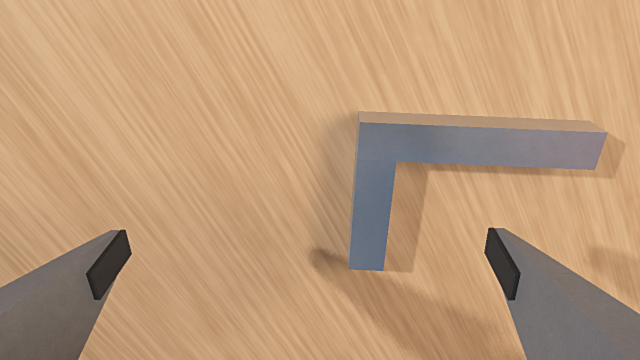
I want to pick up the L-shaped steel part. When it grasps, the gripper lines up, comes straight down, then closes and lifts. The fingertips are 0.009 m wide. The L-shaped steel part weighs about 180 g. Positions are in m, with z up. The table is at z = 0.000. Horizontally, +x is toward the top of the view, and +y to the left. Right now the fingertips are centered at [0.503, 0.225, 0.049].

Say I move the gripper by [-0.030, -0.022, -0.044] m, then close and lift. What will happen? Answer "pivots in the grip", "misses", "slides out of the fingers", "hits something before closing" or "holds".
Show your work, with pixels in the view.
Open fingertips: [239, 242] and [495, 241]
Their height above the table: 0.004 m
Way in: clear.
The fingers overlap it by 0.008 m from their tips.
Width at the pads: 0.014 m
Once gripped, the pads press on it head-on.
Weight: about 180 g
Center of mass: [434, 167], 0.042 m horizontally from the middle of where it's gripped
The pads can hold that.
Answer: holds

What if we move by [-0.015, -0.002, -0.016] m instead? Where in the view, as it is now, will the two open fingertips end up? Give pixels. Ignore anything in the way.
[162, 250] and [470, 249]

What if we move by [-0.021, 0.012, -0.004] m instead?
[112, 287] and [434, 287]

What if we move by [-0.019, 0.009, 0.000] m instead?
[112, 289] and [446, 289]
